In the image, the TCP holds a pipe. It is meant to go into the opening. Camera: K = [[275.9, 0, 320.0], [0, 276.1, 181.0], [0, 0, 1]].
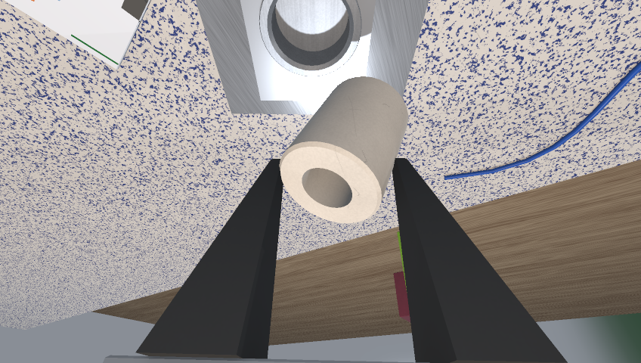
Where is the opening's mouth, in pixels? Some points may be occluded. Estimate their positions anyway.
(310, 30)

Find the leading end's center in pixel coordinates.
(365, 117)

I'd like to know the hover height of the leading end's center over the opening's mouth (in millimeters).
48.5 mm

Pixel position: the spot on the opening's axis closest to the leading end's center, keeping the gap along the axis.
(305, 82)

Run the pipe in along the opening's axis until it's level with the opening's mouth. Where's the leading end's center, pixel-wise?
(358, 62)

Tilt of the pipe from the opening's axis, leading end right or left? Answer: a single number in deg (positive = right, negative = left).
21

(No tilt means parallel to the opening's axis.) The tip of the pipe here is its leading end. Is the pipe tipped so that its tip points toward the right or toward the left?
Its tip points toward the right.

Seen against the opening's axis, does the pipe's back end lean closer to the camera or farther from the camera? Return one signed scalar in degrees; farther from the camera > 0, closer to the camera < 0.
-7

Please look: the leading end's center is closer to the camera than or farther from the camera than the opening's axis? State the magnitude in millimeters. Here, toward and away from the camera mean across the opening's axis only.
farther, 19.0 mm

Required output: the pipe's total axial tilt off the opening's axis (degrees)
22 degrees
